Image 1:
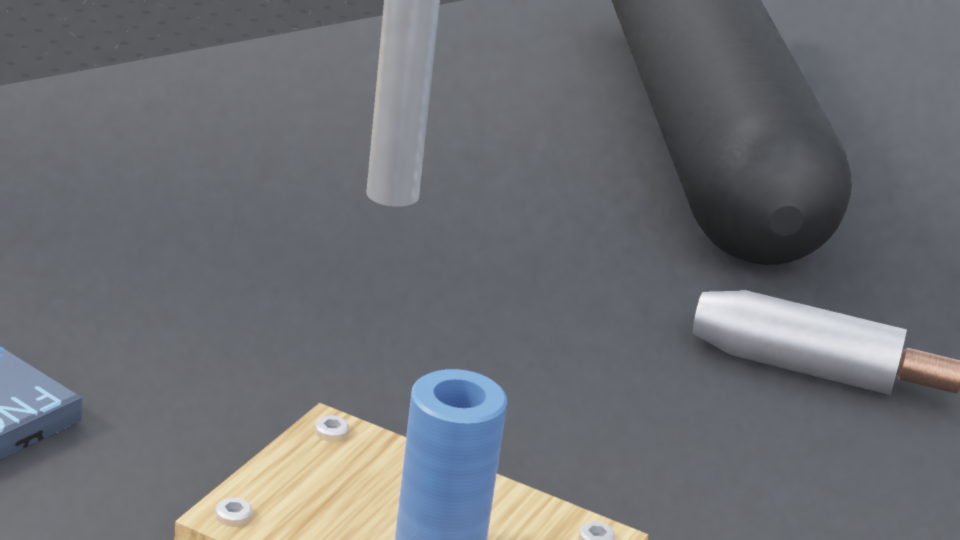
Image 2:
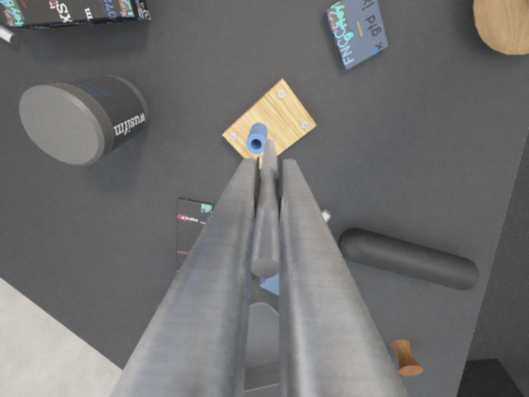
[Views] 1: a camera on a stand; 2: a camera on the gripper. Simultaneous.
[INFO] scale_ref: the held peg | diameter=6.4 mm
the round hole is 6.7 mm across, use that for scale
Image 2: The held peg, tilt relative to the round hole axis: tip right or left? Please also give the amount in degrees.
1° left

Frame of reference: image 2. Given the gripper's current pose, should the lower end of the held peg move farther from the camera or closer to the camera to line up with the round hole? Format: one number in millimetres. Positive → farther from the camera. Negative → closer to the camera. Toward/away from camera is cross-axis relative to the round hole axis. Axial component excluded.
9.6

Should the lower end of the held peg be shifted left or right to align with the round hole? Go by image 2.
Left
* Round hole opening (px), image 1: (459, 393)
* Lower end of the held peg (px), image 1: (392, 194)
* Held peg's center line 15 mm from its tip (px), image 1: (404, 80)
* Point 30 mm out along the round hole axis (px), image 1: (487, 181)
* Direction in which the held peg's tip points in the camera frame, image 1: [-0.11, 0.88, 0.47]
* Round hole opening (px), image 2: (256, 144)
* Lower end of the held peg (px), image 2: (269, 145)
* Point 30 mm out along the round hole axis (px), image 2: (251, 165)
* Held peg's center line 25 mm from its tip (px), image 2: (269, 167)
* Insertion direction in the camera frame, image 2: [0.05, -0.54, 0.84]
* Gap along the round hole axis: 24.4 mm
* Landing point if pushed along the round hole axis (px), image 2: (271, 130)
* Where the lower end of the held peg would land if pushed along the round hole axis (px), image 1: (375, 363)
